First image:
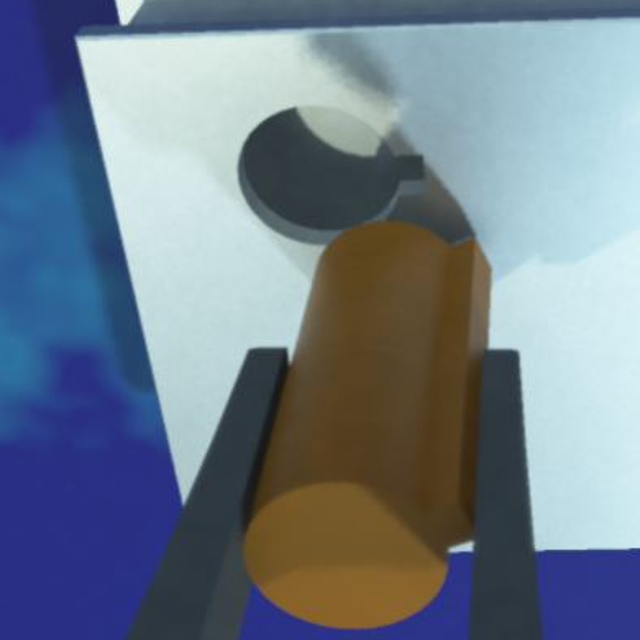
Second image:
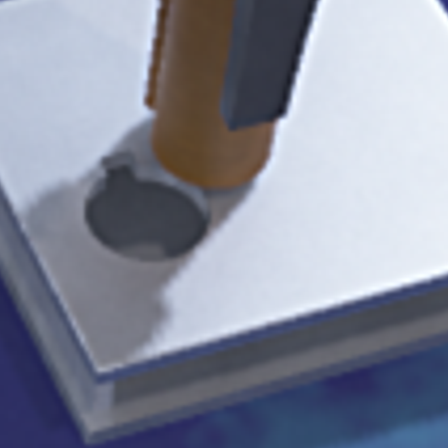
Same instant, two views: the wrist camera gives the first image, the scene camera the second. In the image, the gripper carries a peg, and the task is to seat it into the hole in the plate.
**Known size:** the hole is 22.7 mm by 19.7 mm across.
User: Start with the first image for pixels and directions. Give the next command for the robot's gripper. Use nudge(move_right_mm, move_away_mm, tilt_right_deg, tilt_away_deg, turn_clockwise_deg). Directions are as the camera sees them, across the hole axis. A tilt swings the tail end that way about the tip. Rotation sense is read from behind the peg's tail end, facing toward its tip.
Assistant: nudge(-11.5, -11.3, 0, 0, 21)
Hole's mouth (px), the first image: [318, 177]
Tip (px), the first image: [391, 285]
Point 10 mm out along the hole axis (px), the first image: [305, 221]
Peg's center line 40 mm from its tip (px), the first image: [351, 524]
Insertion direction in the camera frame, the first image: [0.02, -0.49, 0.87]
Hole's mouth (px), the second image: [147, 212]
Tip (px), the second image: [211, 142]
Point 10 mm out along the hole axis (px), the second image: [153, 171]
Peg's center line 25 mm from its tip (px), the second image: [230, 34]
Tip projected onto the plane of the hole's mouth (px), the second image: [209, 154]
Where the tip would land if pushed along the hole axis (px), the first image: [393, 272]

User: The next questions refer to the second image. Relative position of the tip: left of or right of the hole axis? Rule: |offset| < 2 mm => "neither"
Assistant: Right

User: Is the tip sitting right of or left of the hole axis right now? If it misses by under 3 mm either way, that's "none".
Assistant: Right
